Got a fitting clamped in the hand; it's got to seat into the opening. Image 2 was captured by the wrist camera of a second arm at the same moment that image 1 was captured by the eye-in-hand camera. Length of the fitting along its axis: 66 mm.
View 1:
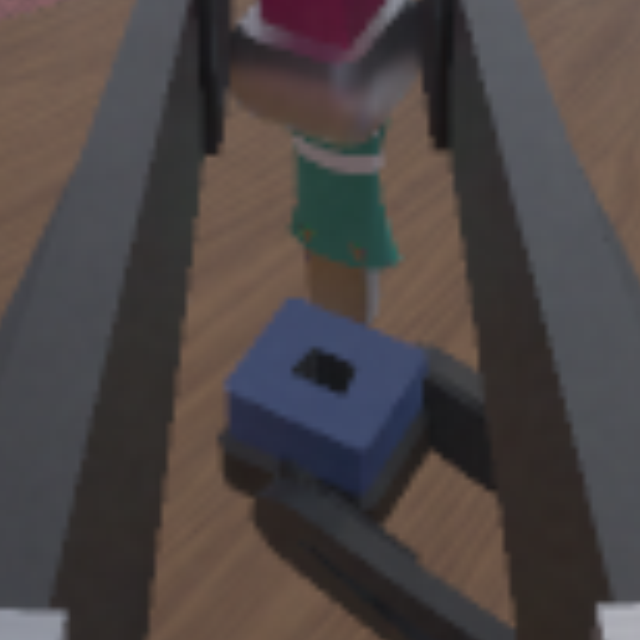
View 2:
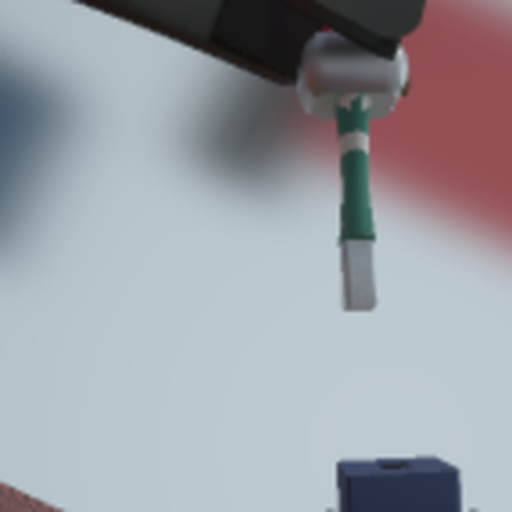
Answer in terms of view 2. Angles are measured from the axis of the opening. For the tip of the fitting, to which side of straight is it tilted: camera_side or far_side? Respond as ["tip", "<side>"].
["tip", "camera_side"]
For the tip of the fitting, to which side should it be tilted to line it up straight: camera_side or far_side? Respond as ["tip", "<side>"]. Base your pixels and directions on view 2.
["tip", "far_side"]
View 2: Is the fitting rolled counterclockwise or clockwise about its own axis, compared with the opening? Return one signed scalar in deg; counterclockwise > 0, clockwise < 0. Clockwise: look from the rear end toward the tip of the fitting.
0
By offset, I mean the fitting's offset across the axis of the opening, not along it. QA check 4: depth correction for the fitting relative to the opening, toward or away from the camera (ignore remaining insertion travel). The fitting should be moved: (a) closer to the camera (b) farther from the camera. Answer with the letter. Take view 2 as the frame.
b
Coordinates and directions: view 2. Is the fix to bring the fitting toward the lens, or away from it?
Away from the lens, 7.0 mm.
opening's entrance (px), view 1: (325, 370)
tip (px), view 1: (348, 301)
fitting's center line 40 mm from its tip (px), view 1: (325, 33)
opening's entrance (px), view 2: (395, 465)
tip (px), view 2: (359, 308)
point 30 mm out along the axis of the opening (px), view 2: (389, 278)
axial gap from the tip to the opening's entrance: 24.9 mm
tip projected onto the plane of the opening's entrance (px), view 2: (364, 472)
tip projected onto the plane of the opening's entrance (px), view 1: (348, 422)
